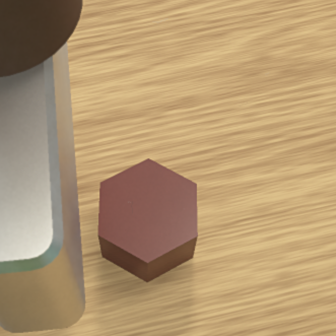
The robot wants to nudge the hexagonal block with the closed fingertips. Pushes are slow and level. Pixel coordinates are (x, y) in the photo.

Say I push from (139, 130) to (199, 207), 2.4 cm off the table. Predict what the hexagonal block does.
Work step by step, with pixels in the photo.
In the photo, it goes mostly down.
The center of mass is at (148, 221). Projected to the push's height, it's at (148, 213).
The push's line passes right of the center of mass.
Pushing down, right of the center of mass, turns it clockwise.
Answer: It slides, and turns clockwise by about 50° (seen from above).
